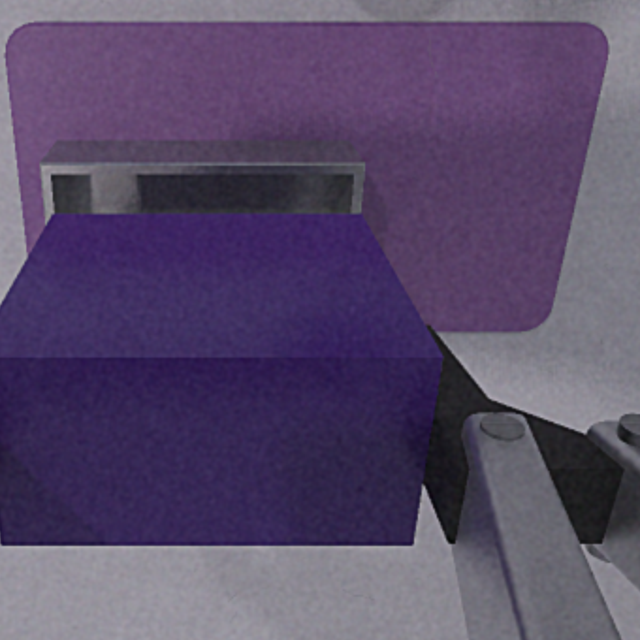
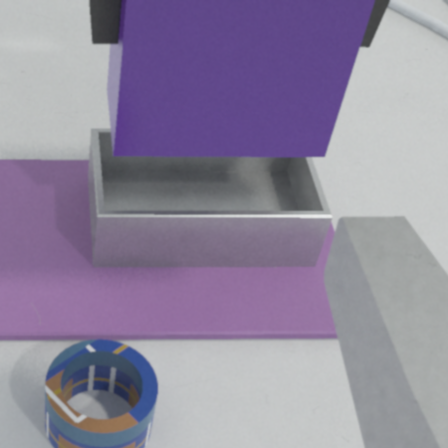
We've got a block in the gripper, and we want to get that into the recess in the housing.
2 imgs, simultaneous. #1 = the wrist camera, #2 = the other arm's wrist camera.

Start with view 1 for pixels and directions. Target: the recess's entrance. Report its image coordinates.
(202, 253)
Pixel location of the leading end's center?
(207, 286)
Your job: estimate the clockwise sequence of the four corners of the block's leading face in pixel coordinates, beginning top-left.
(52, 212), (361, 212), (347, 354), (66, 354)
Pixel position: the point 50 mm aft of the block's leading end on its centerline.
(207, 454)
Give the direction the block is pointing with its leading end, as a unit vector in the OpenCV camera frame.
[0.00, -0.44, 0.90]
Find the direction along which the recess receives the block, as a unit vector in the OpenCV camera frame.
[0.00, -0.44, 0.90]
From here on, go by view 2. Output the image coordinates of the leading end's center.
(211, 122)
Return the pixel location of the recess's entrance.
(206, 169)
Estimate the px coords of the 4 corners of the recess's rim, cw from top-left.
(98, 132), (297, 133), (323, 210), (104, 210)
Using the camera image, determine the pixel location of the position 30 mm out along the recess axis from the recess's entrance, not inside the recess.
(224, 77)
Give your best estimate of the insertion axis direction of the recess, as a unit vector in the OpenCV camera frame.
[-0.04, 0.68, 0.73]
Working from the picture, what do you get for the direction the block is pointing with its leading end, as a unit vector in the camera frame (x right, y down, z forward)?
[-0.04, 0.68, 0.73]
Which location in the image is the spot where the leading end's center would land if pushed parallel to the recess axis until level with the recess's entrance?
(203, 169)
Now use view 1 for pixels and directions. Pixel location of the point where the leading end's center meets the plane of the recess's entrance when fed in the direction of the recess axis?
(207, 255)
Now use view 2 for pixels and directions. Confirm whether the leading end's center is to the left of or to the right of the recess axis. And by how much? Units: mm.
left, 0.9 mm
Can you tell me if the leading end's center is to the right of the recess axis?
no
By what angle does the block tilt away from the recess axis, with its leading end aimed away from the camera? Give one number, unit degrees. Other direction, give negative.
0
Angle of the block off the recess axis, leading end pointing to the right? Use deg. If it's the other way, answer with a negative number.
0
